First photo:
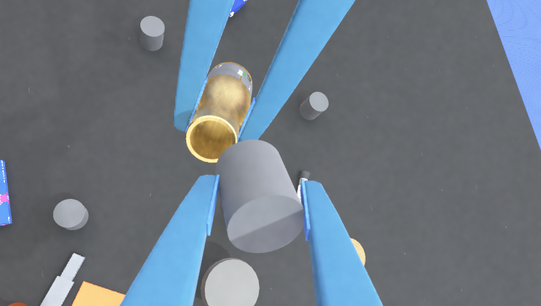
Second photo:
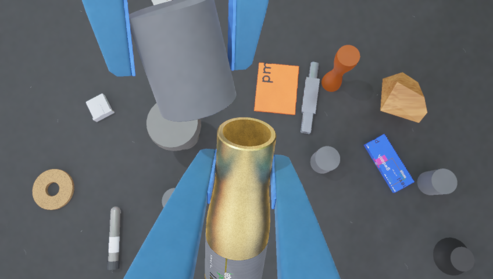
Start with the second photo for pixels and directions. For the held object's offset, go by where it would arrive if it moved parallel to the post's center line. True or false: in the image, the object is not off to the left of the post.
False
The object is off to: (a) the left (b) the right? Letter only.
a
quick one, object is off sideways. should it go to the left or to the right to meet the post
to the right
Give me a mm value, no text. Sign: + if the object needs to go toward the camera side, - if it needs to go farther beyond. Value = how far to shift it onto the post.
1.4
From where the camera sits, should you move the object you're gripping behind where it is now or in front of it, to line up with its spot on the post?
In front
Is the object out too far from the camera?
Yes
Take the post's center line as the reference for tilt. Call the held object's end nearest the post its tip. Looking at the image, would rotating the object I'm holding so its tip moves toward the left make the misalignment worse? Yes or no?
No
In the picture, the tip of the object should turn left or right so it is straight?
left
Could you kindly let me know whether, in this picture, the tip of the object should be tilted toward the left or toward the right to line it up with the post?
The tip should be tilted toward the left.
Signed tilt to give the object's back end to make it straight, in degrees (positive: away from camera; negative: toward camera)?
-5°
